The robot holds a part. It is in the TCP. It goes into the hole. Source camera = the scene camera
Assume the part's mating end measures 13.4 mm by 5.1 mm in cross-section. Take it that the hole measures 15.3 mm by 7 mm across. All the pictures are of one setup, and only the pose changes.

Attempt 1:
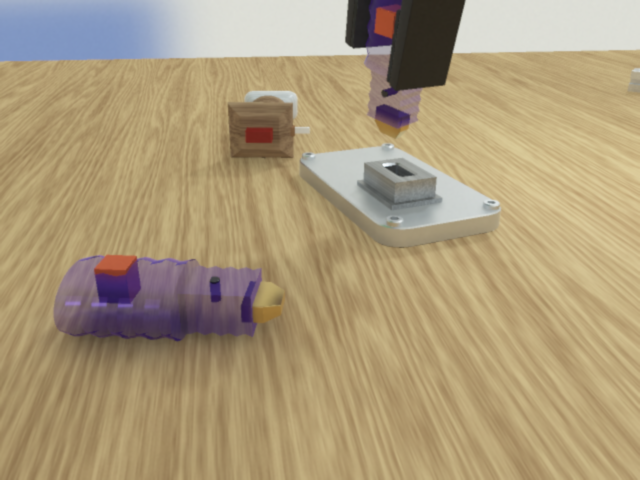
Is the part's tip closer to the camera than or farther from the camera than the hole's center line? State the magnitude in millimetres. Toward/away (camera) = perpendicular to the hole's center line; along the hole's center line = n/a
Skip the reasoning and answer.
7 mm farther

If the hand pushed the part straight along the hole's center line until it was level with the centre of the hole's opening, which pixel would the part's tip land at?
[388, 163]

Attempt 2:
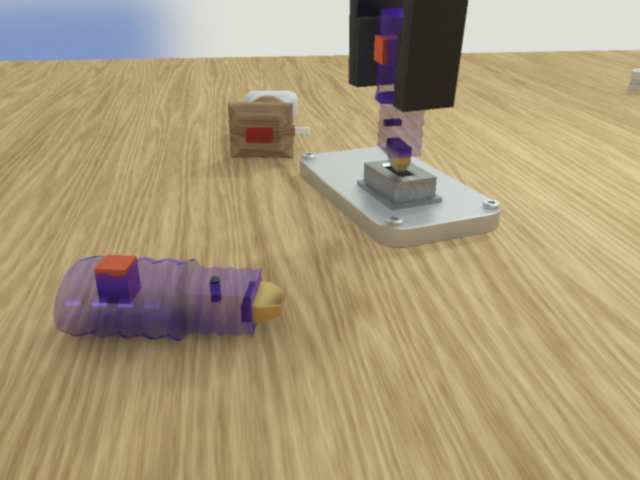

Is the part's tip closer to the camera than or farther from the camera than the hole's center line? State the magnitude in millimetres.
4 mm closer

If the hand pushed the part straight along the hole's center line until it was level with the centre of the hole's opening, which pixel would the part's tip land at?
[397, 172]

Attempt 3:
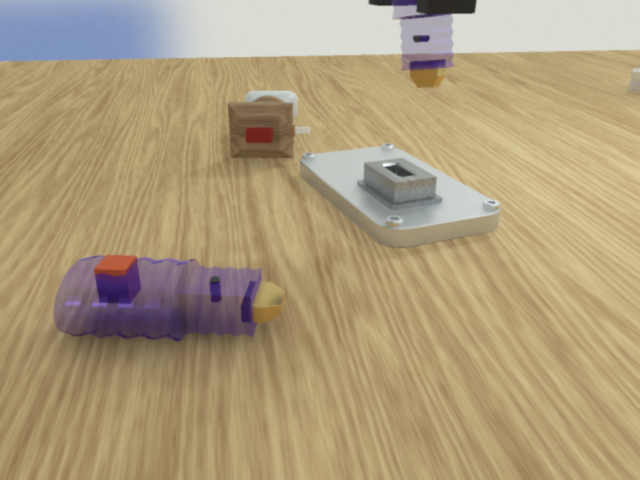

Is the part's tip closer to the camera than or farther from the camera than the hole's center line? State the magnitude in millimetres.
11 mm farther

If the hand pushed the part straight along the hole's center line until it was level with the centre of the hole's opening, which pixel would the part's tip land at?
[422, 162]

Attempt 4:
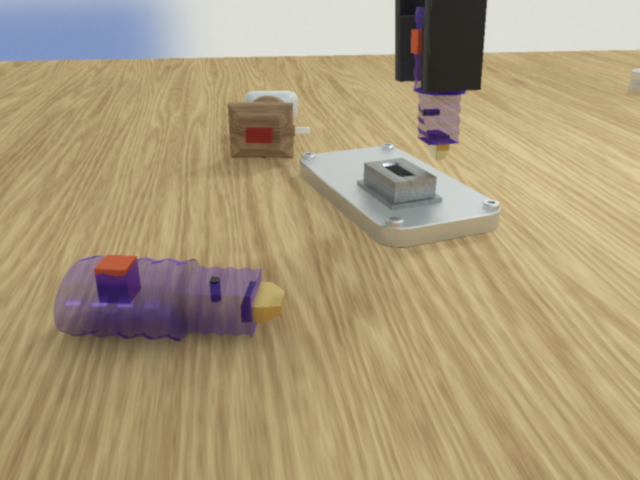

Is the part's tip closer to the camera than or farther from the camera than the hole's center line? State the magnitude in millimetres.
8 mm farther

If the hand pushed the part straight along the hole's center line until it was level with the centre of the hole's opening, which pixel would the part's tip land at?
[436, 165]

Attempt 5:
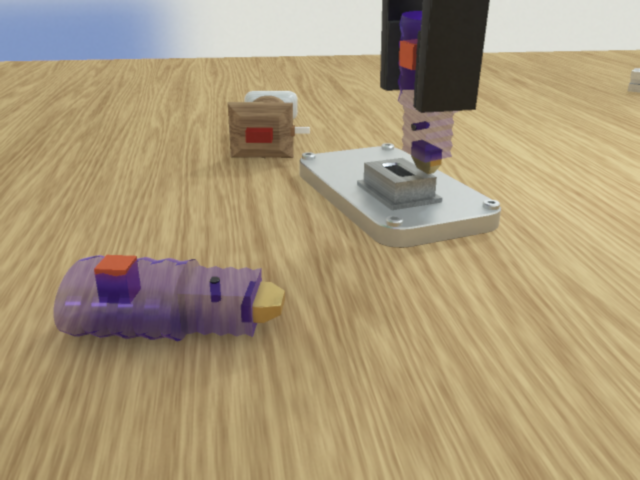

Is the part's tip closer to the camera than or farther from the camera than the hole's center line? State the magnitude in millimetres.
3 mm closer

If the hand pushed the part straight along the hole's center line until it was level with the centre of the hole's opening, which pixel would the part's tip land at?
[425, 173]

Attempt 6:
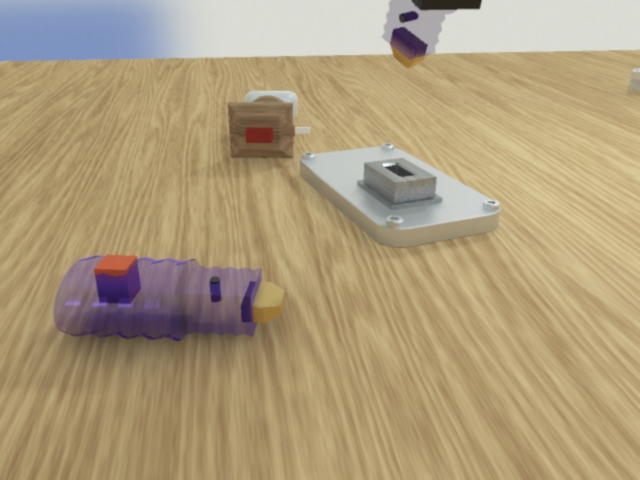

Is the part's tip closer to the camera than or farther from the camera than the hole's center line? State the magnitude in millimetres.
2 mm closer

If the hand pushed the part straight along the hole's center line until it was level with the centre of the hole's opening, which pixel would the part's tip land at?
[397, 170]

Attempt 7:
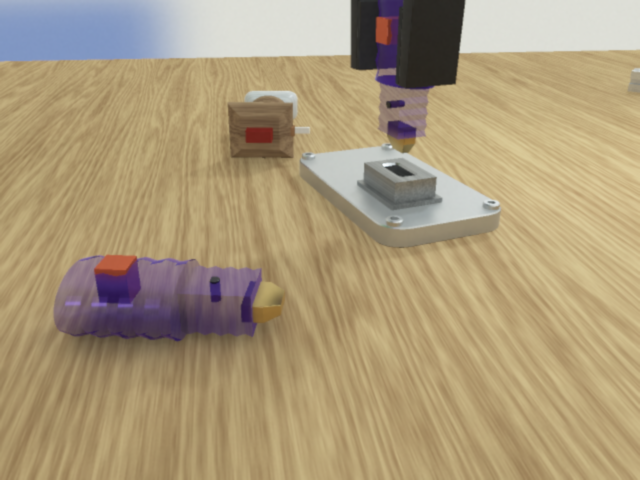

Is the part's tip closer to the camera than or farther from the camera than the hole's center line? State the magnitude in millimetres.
0 mm

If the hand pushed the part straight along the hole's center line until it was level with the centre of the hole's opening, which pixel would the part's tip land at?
[399, 169]

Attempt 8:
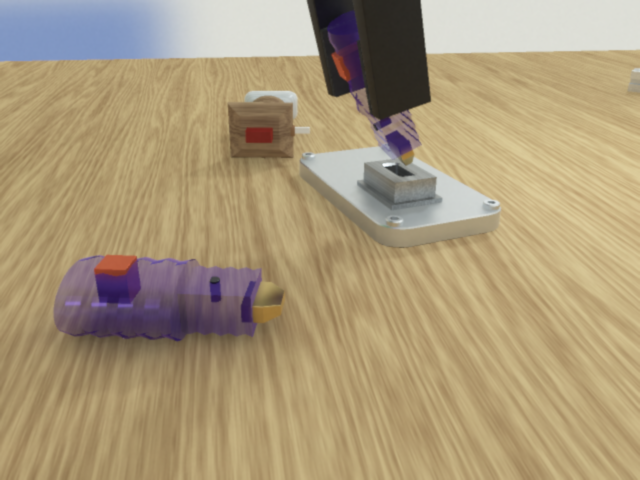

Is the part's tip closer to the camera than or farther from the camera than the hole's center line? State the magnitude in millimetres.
3 mm closer

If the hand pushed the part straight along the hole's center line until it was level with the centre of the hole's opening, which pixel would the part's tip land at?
[404, 172]
